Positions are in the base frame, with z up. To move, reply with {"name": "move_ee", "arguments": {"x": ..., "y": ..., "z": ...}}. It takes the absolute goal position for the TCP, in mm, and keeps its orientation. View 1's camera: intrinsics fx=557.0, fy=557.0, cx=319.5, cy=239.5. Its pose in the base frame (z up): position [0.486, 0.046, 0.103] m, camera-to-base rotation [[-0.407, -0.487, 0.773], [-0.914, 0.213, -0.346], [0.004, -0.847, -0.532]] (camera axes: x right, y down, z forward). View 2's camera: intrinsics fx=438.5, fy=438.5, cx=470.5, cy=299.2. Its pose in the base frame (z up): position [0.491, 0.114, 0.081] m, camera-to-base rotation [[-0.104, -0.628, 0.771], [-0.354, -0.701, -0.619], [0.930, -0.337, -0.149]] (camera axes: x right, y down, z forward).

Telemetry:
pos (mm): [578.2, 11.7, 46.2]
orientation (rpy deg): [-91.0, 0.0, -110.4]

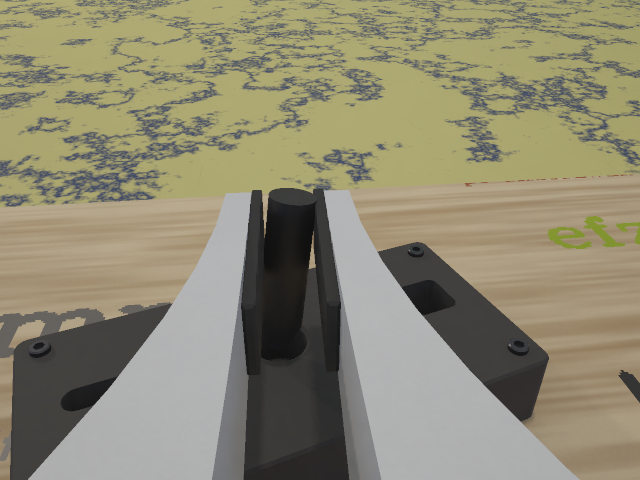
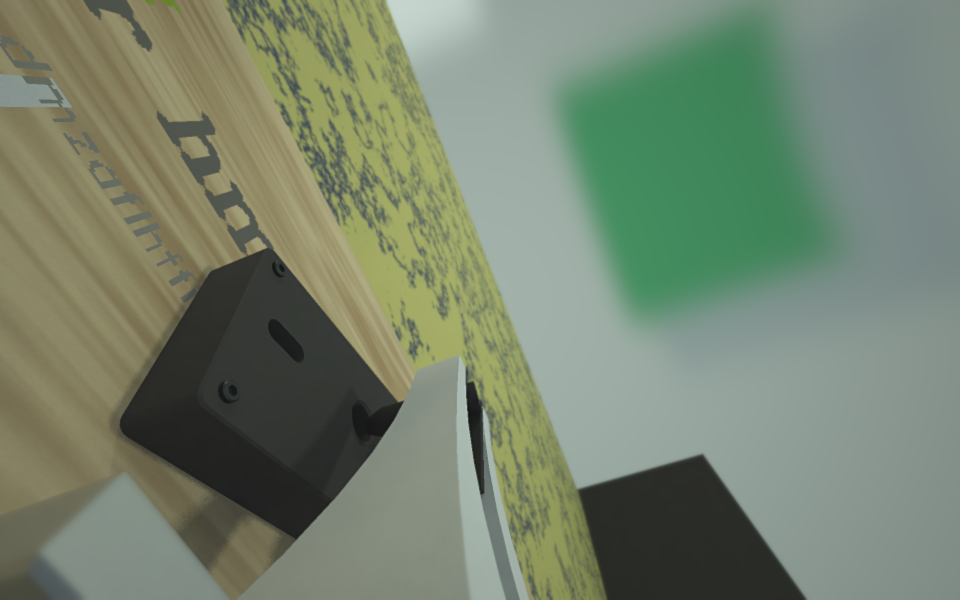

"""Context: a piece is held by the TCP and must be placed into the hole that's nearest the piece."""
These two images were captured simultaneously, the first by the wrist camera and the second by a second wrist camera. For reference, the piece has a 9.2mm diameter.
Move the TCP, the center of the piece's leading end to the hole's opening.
{"name": "move_ee", "arguments": {"x": 582.0, "y": 10.0, "z": 43.7}}
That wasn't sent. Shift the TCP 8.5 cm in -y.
{"name": "move_ee", "arguments": {"x": 578.2, "y": -73.3, "z": 46.2}}
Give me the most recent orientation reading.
[-91.0, 0.0, -110.4]
